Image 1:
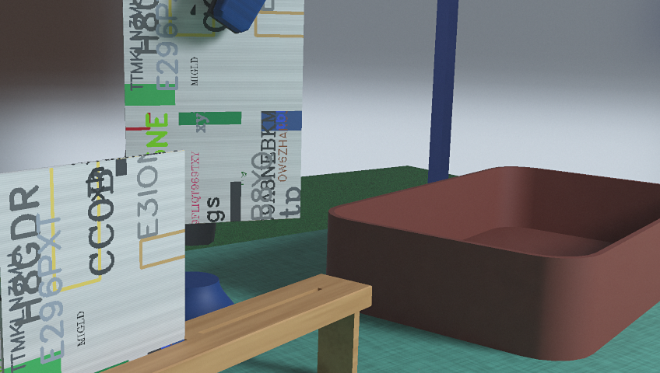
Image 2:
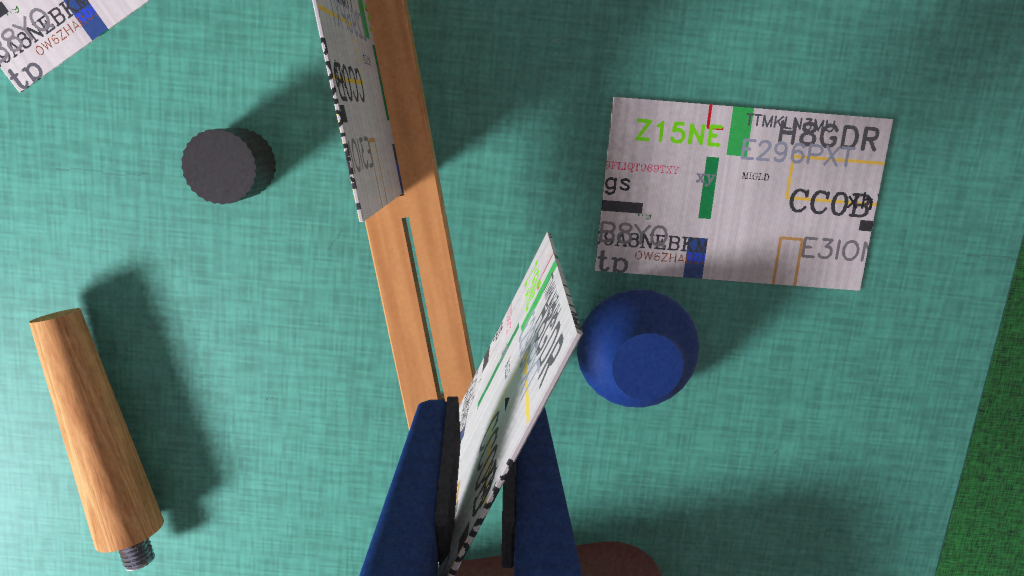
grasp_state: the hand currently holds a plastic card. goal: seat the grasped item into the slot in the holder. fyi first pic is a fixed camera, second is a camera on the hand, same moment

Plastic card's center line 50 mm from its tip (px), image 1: (216, 60)
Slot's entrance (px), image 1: (265, 308)
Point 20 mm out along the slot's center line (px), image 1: (266, 244)
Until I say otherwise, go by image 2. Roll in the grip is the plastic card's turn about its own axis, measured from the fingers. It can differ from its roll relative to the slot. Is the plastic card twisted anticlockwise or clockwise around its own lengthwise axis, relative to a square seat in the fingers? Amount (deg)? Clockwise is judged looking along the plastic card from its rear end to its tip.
Clockwise, 25°
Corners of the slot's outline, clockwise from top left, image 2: (401, 219), (409, 218), (445, 405), (439, 406)
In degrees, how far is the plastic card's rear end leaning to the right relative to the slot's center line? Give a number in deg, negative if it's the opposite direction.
-1
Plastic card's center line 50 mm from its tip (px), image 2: (493, 407)
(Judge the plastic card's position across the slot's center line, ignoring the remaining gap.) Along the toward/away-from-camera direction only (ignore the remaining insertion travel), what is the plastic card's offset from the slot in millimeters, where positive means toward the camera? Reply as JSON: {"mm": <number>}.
{"mm": 7.7}
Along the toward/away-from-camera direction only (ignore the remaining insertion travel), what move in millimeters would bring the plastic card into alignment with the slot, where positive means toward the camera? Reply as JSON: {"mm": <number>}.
{"mm": -7.7}
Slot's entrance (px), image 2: (424, 315)
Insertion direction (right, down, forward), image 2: [0.00, -0.23, 0.97]
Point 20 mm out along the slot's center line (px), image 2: (415, 336)
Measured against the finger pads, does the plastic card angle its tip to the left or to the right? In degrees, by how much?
0°
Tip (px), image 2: (499, 330)
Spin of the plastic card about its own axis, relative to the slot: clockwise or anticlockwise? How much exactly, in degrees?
Clockwise, 35°
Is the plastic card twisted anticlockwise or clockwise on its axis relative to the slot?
Clockwise
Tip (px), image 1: (216, 222)
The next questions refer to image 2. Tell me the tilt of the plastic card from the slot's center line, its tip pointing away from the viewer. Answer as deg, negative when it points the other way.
+1
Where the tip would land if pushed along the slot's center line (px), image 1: (215, 293)
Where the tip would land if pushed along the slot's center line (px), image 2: (500, 306)
